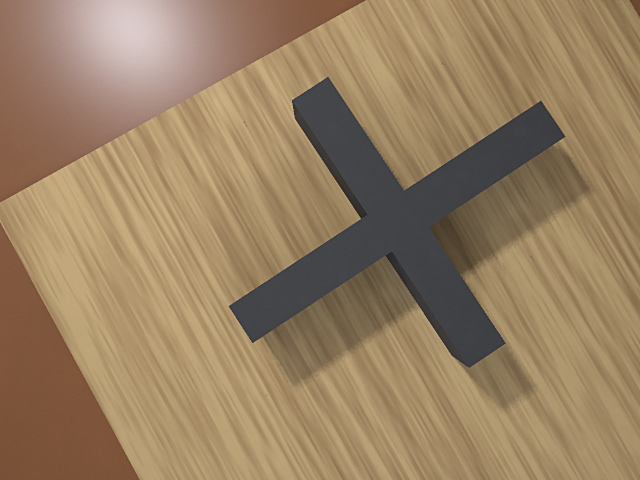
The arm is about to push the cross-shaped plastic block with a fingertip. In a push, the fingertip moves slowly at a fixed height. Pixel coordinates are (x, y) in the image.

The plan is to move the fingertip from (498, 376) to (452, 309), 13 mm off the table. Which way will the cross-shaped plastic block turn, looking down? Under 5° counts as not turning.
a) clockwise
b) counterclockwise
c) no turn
c
